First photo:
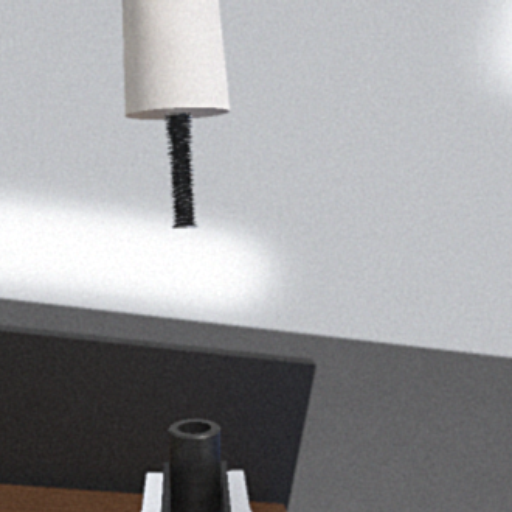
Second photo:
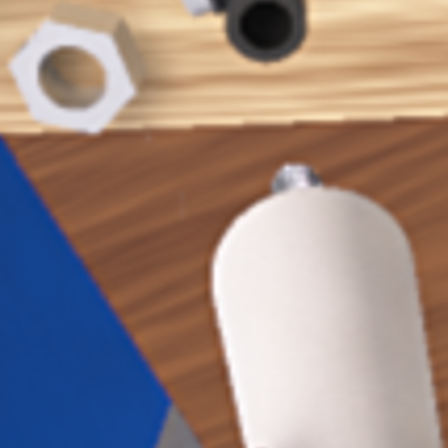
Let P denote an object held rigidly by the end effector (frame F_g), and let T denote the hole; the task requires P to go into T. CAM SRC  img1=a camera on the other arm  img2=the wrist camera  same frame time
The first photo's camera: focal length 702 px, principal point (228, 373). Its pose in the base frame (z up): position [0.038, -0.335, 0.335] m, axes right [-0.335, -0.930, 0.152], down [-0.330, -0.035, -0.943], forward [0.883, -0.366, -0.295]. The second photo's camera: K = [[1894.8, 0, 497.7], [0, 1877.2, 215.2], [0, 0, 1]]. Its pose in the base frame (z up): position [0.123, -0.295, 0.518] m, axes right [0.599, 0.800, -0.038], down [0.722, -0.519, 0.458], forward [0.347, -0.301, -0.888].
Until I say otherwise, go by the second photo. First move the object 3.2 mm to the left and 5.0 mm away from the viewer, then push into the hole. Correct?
Not yet. That move goes the wrong way. Tilt the object's tail end 3° to the left, pivoting on its tip. Move the object 3.2 mm to the left and 5.0 mm toward the viewer. Then slide it straight in.
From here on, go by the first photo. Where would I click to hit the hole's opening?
(194, 427)
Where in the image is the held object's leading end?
(185, 227)
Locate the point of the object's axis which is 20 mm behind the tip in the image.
(178, 129)
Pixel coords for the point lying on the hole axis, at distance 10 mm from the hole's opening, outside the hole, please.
(193, 384)
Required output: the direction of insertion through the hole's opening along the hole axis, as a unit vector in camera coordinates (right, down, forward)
[0.00, 0.96, 0.29]
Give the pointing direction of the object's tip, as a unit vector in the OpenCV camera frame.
[0.05, 0.97, 0.25]
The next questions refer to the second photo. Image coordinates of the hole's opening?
(266, 25)
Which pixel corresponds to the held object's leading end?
(297, 185)
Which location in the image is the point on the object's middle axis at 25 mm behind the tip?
(315, 286)
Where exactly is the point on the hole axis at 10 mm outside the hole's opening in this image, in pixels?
(266, 50)
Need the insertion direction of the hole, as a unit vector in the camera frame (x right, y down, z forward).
[-0.12, -0.42, 0.90]
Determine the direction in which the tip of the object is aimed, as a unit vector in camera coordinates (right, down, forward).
[-0.17, -0.44, 0.88]
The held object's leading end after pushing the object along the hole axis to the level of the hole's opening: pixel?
(290, 59)
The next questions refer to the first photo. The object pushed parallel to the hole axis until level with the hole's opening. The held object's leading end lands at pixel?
(189, 418)
